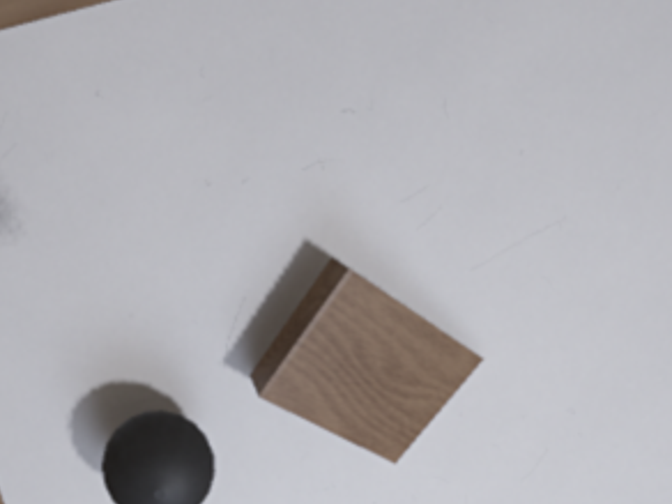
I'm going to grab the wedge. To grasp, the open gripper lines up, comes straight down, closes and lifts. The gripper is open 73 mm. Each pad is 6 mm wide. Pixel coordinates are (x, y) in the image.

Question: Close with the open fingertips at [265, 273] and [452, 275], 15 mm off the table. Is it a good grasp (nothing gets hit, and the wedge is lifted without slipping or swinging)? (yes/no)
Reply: no
